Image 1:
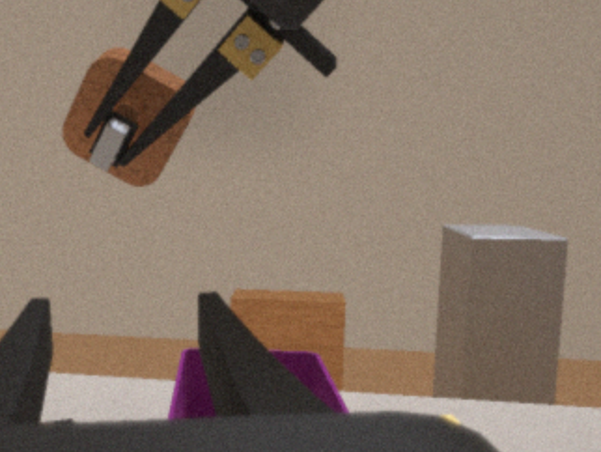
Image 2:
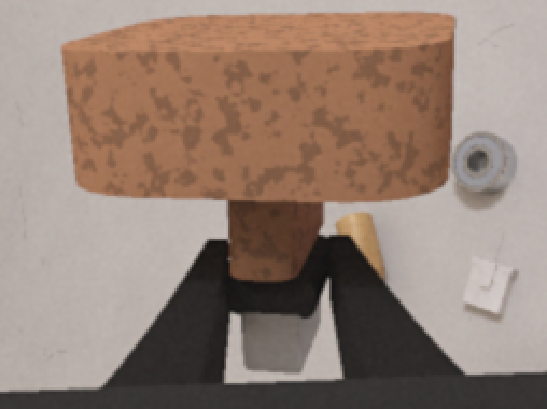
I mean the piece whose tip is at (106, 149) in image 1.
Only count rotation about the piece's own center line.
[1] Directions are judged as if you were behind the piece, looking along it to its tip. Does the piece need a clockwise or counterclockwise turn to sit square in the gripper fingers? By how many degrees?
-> counterclockwise, 12.3°
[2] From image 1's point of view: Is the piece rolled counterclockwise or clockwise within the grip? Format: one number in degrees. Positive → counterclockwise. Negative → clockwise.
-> +12.3
